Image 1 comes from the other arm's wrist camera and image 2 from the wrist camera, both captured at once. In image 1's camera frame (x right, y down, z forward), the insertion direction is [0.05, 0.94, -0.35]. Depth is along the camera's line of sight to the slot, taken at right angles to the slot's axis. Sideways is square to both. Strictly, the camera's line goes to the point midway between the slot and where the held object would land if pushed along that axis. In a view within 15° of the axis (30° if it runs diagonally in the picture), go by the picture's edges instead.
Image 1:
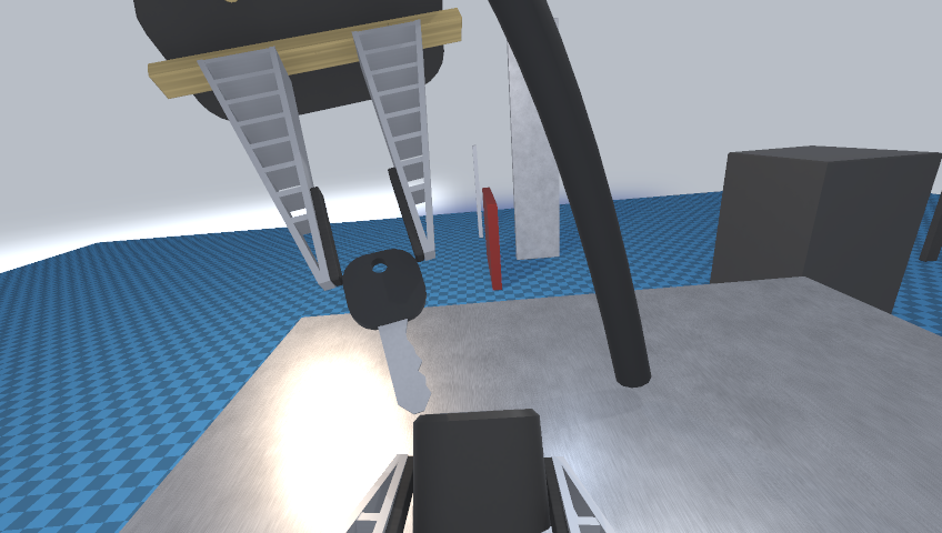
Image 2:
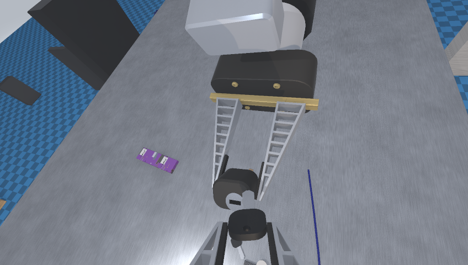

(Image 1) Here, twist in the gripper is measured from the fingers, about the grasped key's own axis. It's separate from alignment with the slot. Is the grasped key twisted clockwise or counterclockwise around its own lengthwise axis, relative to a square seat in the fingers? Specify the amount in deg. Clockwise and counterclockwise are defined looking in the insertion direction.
5° counterclockwise
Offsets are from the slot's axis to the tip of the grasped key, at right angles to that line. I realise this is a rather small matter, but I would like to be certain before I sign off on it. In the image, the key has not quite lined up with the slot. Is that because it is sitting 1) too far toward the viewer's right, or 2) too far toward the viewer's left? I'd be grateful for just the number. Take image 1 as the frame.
2
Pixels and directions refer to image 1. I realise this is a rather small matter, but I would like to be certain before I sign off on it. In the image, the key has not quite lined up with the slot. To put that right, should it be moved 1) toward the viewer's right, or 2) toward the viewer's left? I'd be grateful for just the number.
1
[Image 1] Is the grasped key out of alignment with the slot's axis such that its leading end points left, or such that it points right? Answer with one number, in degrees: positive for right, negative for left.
16
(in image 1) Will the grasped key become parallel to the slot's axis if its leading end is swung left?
yes
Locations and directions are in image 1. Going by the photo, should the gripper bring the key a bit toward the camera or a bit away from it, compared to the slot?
A bit away from the camera, 8.9 mm.
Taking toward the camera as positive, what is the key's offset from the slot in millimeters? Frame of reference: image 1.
8.9 mm
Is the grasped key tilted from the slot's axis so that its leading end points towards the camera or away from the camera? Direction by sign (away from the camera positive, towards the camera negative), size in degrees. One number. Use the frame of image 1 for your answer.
-3
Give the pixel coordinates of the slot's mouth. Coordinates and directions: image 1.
[462, 412]
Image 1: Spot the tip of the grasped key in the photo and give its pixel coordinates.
[419, 412]
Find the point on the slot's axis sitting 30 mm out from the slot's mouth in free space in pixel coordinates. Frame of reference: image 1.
[457, 293]
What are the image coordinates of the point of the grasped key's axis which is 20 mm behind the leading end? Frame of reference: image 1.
[395, 326]
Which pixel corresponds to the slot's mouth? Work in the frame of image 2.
[235, 202]
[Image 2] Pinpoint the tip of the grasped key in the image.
[248, 192]
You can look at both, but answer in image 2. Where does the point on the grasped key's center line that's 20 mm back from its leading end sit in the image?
[247, 210]
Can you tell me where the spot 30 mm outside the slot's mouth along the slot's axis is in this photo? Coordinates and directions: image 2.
[215, 231]
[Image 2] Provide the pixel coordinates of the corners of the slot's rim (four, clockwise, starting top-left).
[229, 199], [240, 201], [240, 205], [229, 203]
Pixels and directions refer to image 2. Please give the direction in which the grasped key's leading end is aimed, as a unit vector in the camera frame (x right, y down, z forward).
[0.07, -0.21, 0.97]
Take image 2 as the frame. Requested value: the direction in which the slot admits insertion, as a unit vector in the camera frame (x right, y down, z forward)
[0.34, -0.18, 0.92]
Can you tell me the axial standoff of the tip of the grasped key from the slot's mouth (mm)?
0.5
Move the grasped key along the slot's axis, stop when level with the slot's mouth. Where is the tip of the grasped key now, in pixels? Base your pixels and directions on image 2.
[248, 191]
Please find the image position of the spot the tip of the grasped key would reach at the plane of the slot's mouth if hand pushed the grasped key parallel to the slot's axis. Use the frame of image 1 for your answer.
[419, 414]
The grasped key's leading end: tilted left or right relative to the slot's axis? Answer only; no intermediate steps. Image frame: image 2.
left
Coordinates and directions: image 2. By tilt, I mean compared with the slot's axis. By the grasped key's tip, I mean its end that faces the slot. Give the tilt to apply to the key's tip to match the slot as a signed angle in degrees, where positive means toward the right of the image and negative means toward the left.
+15°
